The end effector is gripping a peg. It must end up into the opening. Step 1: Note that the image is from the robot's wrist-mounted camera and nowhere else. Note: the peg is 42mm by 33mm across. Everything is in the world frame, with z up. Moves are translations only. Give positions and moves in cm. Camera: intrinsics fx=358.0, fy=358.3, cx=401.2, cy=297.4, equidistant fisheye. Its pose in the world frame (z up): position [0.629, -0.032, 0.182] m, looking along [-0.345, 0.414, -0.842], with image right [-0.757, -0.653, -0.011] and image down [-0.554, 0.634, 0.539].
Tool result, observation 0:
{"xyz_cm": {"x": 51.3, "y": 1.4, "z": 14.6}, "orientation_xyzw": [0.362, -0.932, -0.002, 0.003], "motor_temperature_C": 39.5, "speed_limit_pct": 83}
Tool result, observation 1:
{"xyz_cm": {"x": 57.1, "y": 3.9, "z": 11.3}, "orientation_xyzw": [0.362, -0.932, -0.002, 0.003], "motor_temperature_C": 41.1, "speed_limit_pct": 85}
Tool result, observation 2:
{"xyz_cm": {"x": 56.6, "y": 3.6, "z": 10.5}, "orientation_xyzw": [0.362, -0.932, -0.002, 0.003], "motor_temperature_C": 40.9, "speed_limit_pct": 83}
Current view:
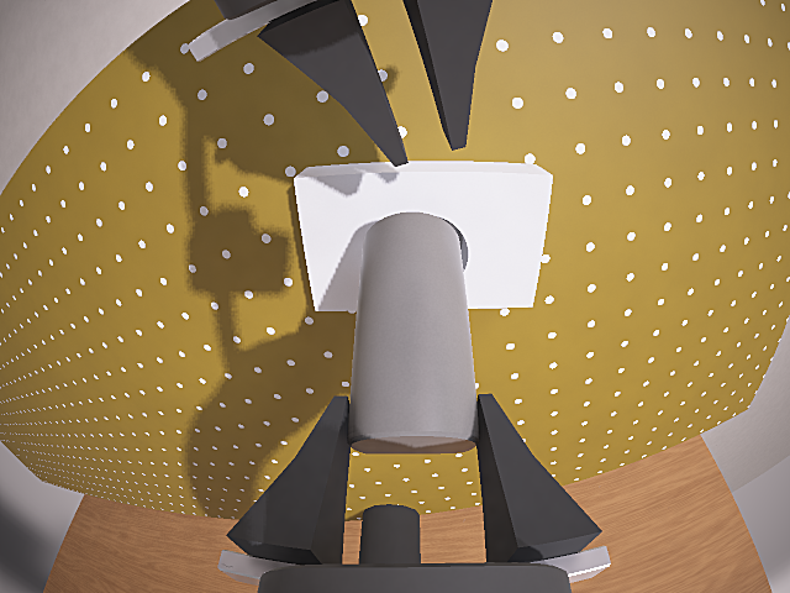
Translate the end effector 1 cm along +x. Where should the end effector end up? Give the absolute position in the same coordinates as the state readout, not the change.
{"x": 57.6, "y": 3.6, "z": 10.5}
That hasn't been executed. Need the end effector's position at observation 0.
{"x": 51.3, "y": 1.4, "z": 14.6}
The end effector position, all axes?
{"x": 56.6, "y": 3.6, "z": 10.5}
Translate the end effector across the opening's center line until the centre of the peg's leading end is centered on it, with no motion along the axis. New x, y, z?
{"x": 55.3, "y": 4.1, "z": 10.5}
